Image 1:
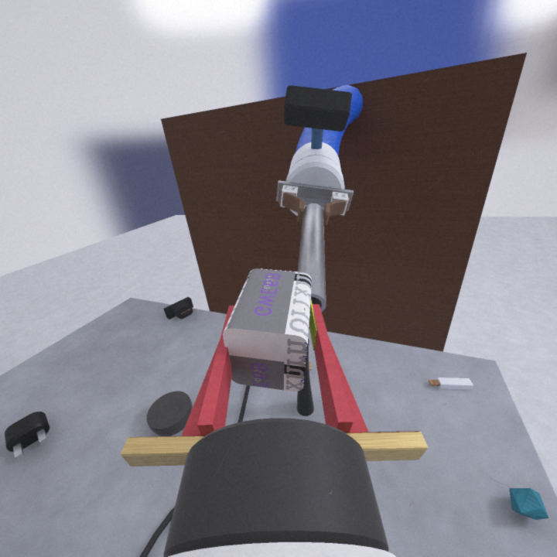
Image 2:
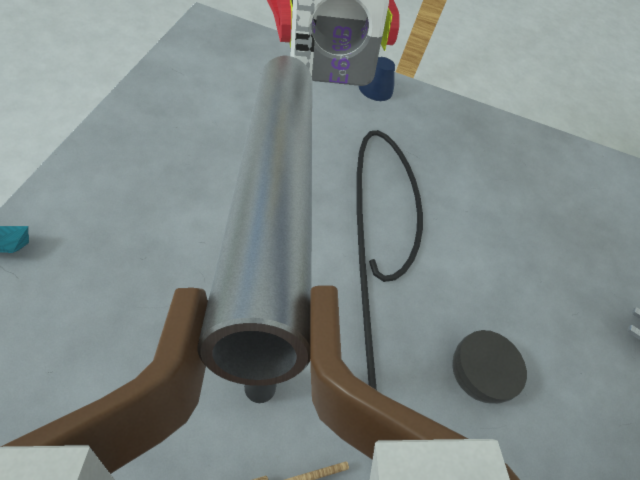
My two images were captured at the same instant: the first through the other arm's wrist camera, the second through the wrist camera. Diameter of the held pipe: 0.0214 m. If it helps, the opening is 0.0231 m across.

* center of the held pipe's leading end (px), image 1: (310, 304)
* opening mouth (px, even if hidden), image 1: (278, 291)
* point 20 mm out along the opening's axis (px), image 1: (283, 273)
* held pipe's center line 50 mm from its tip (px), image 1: (311, 259)
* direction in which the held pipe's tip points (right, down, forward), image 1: [-0.12, 0.68, -0.73]
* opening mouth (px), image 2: (340, 28)
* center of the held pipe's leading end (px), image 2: (286, 82)
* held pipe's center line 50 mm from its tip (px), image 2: (279, 142)
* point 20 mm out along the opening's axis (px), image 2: (340, 51)
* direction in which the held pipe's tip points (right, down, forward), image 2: [-0.01, -0.66, 0.76]
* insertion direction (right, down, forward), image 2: [0.03, -0.74, 0.67]
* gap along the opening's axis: 12 mm
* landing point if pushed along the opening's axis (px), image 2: (288, 67)
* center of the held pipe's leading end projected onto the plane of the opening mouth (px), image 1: (309, 317)

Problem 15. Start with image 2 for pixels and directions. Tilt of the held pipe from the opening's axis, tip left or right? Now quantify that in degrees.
left, 2 deg

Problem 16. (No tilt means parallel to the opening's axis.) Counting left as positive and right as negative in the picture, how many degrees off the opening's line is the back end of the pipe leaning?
-2°

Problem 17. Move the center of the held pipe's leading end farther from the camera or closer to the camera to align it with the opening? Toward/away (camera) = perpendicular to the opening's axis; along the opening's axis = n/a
closer

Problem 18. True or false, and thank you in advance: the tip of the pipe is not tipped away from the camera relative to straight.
False

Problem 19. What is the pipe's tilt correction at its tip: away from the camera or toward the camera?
The tip needs 7° toward the camera.
